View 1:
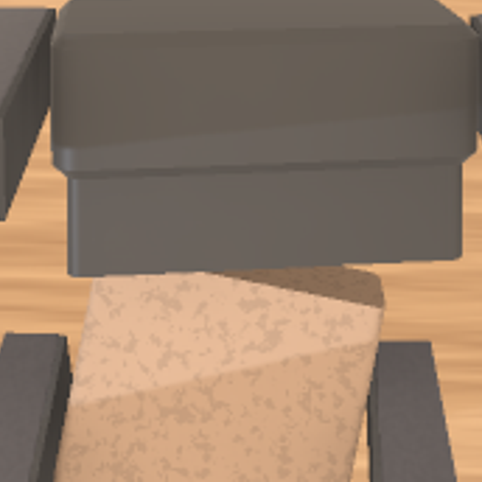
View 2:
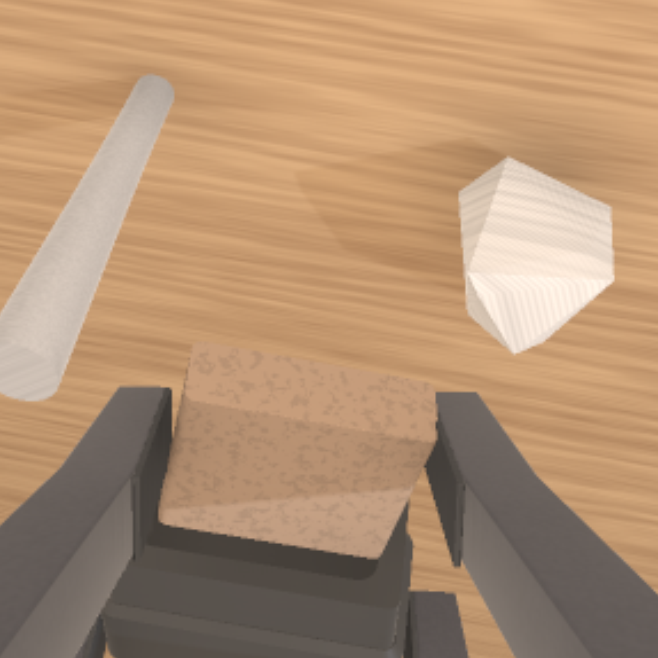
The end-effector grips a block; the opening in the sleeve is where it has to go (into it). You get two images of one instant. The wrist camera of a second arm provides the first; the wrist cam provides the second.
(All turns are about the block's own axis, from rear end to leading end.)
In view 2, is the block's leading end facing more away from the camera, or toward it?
Away
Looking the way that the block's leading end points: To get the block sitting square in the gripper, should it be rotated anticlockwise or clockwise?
Anticlockwise
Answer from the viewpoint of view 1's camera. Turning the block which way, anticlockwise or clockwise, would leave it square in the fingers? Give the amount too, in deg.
2 degrees clockwise
